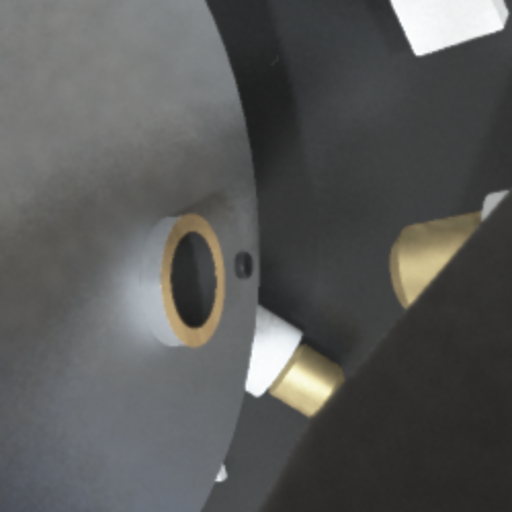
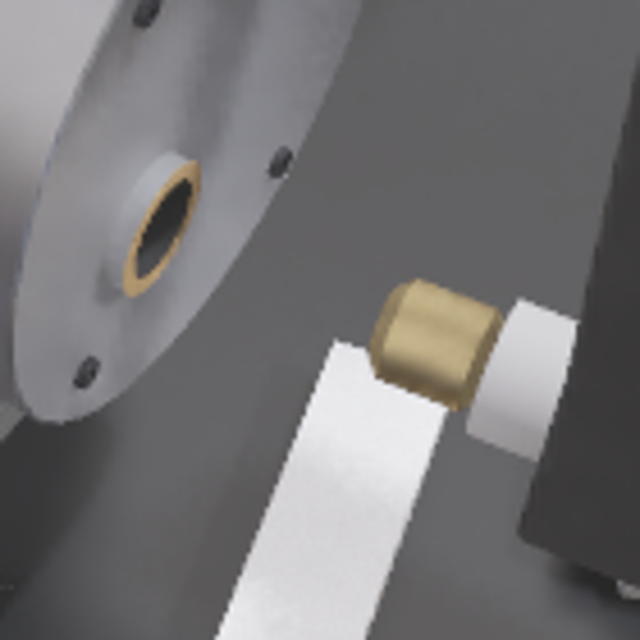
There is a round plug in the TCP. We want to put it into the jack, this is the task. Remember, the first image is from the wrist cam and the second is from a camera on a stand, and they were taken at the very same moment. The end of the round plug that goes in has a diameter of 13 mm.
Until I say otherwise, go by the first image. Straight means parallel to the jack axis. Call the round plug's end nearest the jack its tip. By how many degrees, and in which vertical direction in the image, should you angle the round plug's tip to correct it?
7° up
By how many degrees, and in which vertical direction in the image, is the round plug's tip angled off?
7° down
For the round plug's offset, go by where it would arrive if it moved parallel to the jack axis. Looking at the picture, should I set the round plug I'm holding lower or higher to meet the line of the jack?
higher
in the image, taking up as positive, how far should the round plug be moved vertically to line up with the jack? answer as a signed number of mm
+1 mm
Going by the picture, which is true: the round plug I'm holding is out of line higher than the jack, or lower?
lower
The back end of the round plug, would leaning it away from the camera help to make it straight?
Yes
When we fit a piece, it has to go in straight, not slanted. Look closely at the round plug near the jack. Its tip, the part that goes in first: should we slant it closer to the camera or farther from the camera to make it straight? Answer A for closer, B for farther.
A
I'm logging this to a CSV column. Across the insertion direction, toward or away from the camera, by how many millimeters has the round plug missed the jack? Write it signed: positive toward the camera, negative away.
2
